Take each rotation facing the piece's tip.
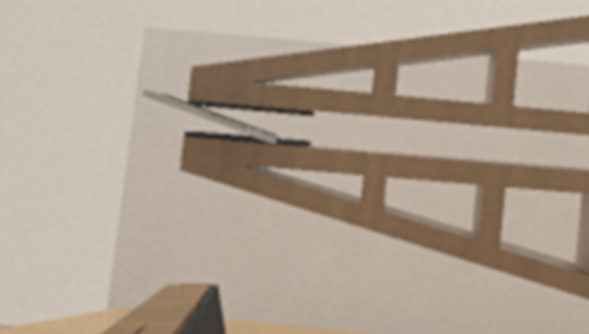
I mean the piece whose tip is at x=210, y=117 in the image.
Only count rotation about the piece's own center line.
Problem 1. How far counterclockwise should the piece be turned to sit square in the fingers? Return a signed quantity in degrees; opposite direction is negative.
+16
